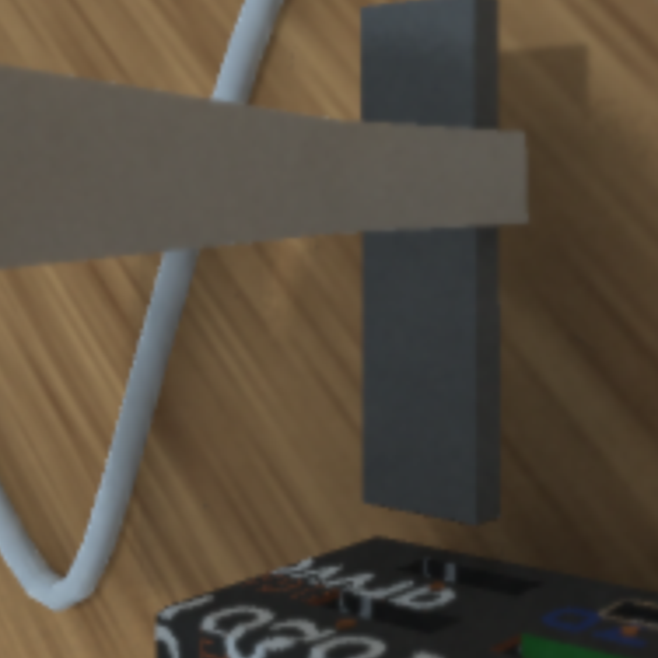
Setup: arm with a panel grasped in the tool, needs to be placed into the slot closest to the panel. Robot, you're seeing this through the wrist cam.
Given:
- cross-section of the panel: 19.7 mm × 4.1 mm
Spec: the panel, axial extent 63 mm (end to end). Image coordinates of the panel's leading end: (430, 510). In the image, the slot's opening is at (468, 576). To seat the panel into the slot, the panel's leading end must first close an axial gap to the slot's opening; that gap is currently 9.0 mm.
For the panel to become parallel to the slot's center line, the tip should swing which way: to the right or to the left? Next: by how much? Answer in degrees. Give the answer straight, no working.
Right, 1°
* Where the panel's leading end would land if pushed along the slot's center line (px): (431, 583)

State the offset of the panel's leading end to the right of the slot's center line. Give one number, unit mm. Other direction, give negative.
-4.5

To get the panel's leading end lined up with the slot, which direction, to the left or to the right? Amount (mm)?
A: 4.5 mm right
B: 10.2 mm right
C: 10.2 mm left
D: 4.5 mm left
A
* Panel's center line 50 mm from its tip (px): (428, 108)
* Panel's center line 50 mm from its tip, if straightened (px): (424, 108)
